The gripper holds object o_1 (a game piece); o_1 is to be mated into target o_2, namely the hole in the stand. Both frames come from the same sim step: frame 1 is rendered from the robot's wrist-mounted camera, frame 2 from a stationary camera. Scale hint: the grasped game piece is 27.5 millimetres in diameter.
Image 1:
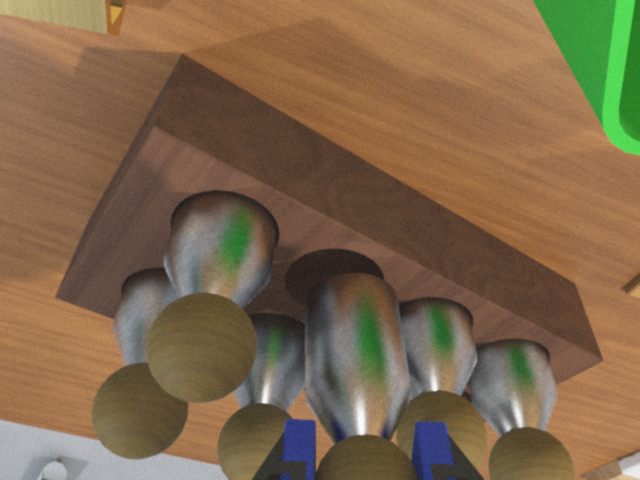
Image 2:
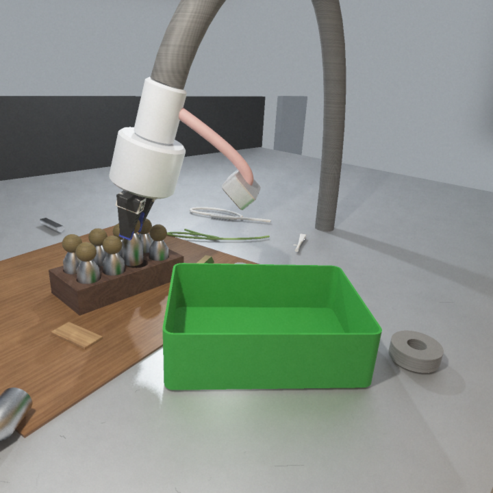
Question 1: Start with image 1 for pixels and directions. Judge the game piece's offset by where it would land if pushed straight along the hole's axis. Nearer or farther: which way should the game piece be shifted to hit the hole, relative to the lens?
Nearer
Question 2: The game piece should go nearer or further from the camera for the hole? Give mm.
Nearer, 4 mm.
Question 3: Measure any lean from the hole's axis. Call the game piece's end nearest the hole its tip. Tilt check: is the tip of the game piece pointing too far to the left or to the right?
left
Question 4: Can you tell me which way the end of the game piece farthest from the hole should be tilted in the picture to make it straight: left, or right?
Left
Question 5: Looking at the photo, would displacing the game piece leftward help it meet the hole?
Yes
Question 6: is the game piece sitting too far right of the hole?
yes
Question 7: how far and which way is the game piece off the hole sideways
5 mm right
